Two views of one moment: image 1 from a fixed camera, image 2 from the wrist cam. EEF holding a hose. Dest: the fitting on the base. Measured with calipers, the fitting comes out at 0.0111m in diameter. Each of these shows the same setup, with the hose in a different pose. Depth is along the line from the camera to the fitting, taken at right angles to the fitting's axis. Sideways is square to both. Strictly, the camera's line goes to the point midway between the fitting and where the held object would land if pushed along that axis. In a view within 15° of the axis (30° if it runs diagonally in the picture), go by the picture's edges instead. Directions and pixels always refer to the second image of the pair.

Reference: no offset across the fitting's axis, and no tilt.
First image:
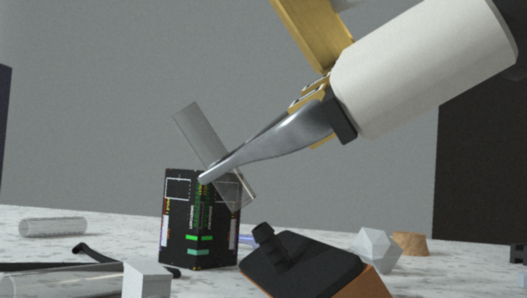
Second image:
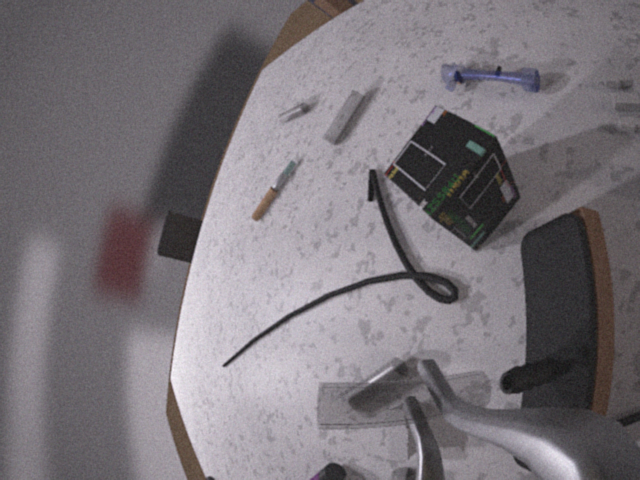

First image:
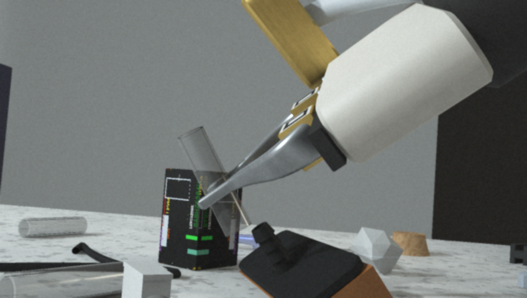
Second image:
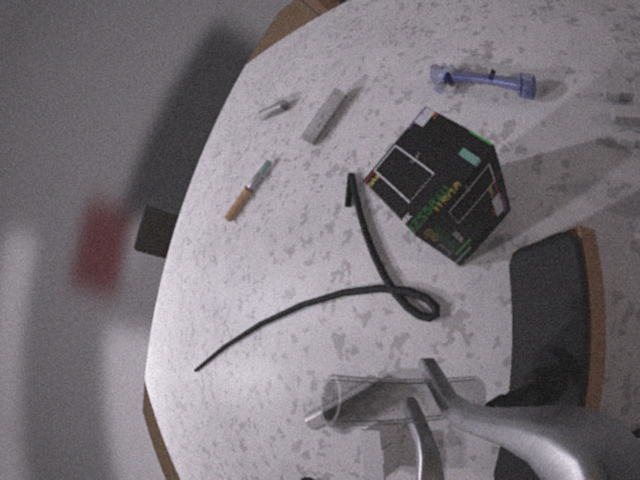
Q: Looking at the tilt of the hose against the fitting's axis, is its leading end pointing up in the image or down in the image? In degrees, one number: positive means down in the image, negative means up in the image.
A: +4
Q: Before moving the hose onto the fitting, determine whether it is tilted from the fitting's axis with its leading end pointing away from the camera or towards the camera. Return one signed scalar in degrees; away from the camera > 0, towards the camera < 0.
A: +10
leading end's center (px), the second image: [471, 395]
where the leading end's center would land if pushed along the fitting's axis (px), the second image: [477, 393]
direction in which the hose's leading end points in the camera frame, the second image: [0.95, 0.26, 0.20]

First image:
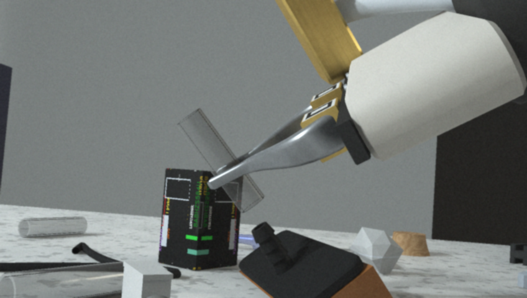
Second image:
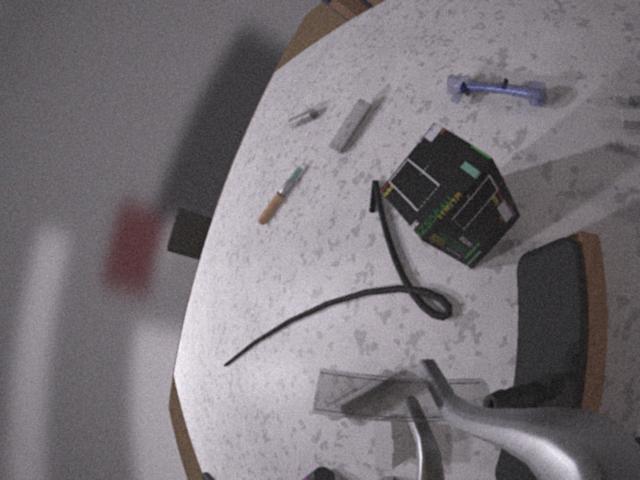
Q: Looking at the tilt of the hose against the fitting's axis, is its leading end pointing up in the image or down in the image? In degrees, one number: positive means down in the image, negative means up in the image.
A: +5
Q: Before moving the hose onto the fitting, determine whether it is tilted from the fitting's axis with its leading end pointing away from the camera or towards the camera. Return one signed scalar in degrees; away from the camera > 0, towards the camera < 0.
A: -1
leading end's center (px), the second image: [478, 398]
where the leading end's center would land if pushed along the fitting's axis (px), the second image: [498, 394]
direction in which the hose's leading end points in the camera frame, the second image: [0.98, 0.16, -0.08]

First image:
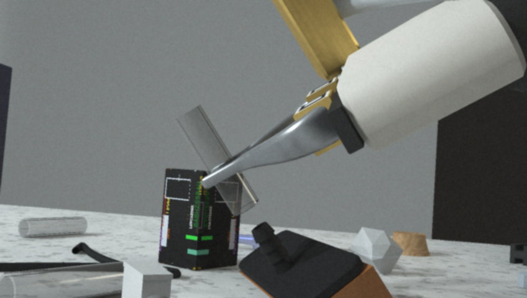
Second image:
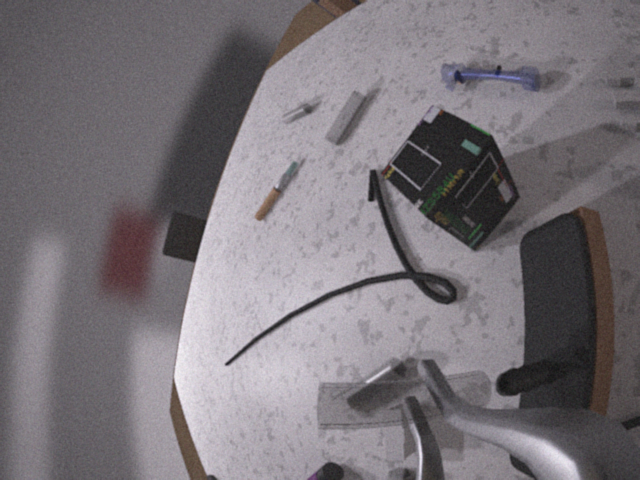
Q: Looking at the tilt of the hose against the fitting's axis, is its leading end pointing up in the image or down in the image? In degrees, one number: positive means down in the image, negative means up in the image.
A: -1
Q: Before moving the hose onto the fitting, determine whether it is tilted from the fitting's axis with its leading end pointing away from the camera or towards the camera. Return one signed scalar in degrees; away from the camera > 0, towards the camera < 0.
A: +1
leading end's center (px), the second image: [479, 390]
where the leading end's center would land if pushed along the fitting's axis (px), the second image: [502, 384]
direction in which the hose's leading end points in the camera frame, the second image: [1.00, 0.07, 0.03]
